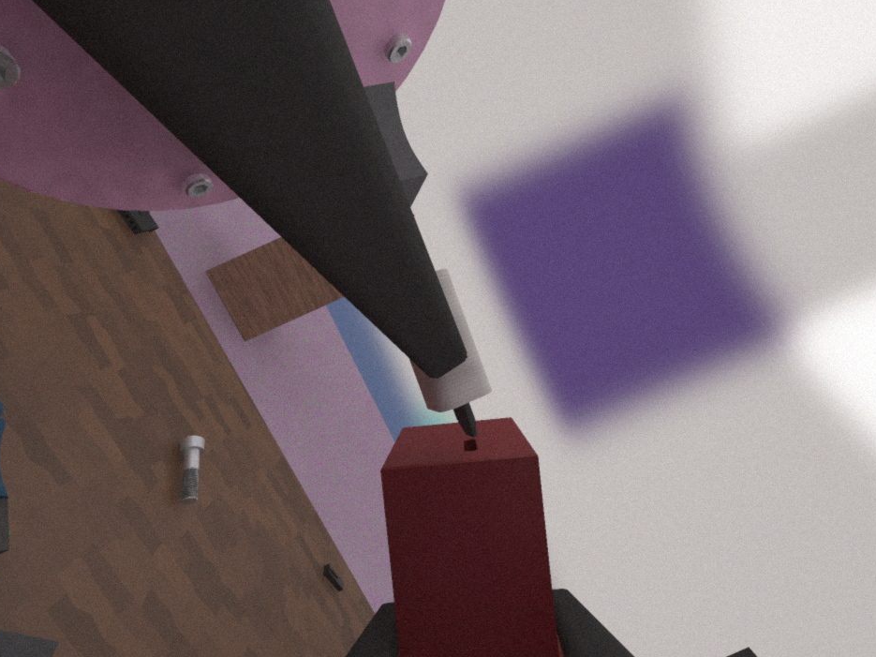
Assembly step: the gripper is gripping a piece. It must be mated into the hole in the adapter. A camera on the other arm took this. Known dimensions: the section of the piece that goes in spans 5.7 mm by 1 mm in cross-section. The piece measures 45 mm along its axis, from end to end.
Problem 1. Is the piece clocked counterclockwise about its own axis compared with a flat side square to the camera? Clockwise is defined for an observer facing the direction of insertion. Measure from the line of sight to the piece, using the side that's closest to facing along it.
Yes
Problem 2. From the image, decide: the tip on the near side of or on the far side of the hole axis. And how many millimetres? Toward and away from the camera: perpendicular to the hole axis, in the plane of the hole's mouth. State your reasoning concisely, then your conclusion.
Tip at (471, 434), hole at (469, 444)
Gap along the axis ≈ 2.7 mm
Pushed straight in, it lands at (473, 454)
Its miss has a component of 10.5 px to the near side
Scale that way ≈ 2.02 px/mm
Offset = 10.5 / 2.02 = 5.2 mm
Answer: Near side, 5.2 mm
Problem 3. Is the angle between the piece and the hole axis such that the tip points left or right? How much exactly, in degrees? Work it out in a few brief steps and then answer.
Tip at (471, 434)
10 mm back along its center line: (445, 365)
If it were straight, that would be at (463, 361)
The difference has a component of 18.1 px left
At about 7.37 px/mm, that's 18.1 / 7.37 = 2.5 mm
Its tail end leans asin(2.5 / 10) = 14° that way, so its tip points right
Answer: Right, 14 deg
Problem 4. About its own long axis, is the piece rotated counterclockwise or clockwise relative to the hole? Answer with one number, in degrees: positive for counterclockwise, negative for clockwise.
19
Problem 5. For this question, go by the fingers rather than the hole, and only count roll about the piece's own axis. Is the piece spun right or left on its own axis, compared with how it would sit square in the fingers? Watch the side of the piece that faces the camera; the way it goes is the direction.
Right
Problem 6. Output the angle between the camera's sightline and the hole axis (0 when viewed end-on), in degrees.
75 deg
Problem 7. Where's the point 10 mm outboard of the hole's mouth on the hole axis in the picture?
(462, 377)
